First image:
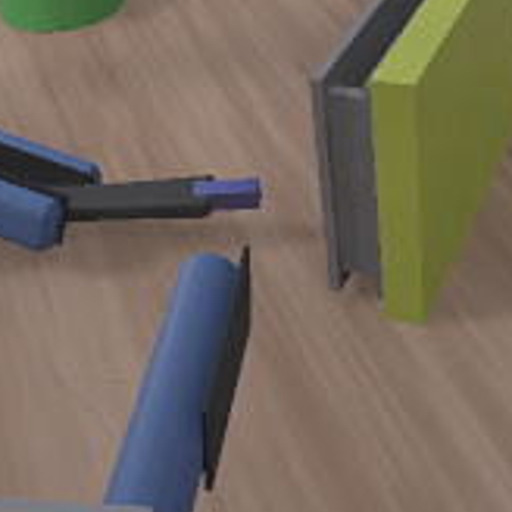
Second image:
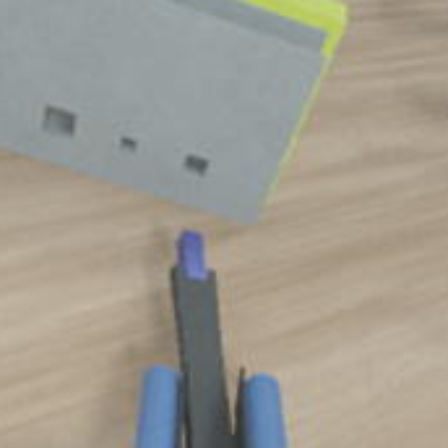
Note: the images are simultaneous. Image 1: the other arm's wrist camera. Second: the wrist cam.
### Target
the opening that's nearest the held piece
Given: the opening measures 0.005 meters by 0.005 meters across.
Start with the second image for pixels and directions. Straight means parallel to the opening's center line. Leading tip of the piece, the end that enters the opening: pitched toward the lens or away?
Toward the lens

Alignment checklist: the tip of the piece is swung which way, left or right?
left

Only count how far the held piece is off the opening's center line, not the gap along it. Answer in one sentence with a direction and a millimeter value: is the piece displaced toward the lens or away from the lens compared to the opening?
It is displaced 2.8 mm away from the lens.

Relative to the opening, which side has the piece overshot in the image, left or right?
Right

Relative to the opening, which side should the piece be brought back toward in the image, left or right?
Left

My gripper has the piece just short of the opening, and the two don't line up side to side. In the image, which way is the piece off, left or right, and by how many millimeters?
Right, 2.3 mm
